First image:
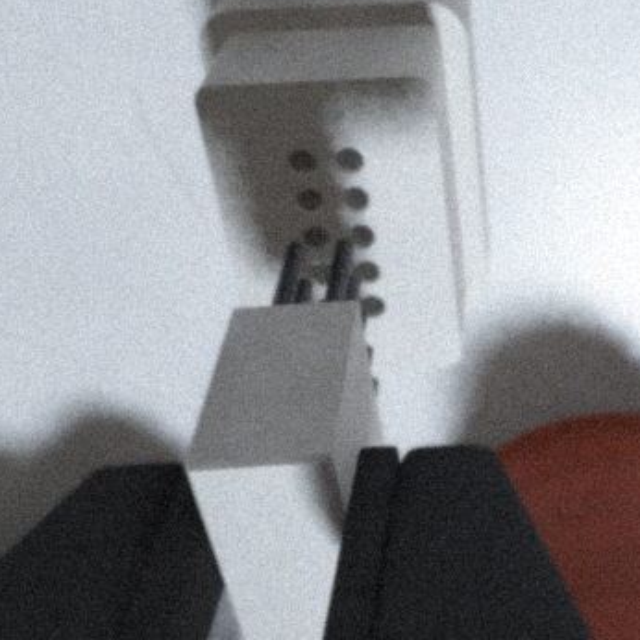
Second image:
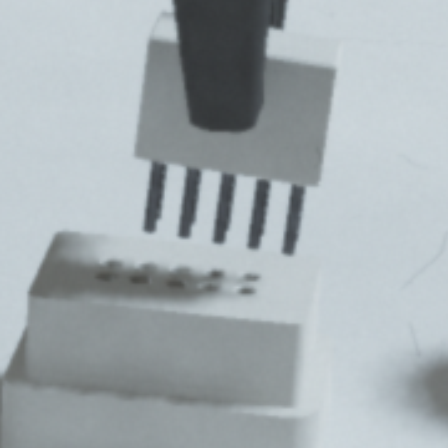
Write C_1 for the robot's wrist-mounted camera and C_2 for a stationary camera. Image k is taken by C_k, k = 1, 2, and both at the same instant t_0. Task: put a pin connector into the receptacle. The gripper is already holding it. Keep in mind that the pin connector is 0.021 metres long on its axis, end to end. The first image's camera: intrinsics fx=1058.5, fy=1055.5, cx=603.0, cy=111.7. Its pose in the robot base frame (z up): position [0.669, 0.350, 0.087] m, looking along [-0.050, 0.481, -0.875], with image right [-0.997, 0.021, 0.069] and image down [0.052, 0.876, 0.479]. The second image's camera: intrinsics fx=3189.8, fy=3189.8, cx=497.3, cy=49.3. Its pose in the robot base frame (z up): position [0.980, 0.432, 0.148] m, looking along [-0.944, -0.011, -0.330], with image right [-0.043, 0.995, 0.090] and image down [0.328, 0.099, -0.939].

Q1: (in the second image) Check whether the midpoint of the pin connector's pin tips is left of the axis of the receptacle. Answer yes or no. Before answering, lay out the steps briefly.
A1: Leading end at [220, 235], receptacle at [177, 276]
Gap along the axis ≈ 4.9 mm
Pushed straight in, it lands at [217, 280]
Its miss has a component of 40.1 px right
Scale that way ≈ 9.98 px/mm
Offset = 40.1 / 9.98 = 4.0 mm
So: no
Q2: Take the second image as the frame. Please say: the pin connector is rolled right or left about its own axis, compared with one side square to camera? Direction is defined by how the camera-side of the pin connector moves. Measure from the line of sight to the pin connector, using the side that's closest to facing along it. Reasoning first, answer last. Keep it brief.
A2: Across its leading end, its midline runs from [145, 223] to [296, 247]
Square to the camera, that would run from [144, 225] to [296, 245]
So it's rolled about 4° left
So: left
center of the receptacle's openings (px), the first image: [338, 237]
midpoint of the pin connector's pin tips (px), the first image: [335, 318]
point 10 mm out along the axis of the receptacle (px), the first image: [316, 320]
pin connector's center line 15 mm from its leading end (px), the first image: [303, 480]
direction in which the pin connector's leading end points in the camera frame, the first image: [-0.08, -0.53, 0.84]
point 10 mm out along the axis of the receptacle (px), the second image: [183, 184]
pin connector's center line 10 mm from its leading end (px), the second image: [233, 142]
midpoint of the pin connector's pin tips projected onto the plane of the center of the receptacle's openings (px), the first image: [344, 278]
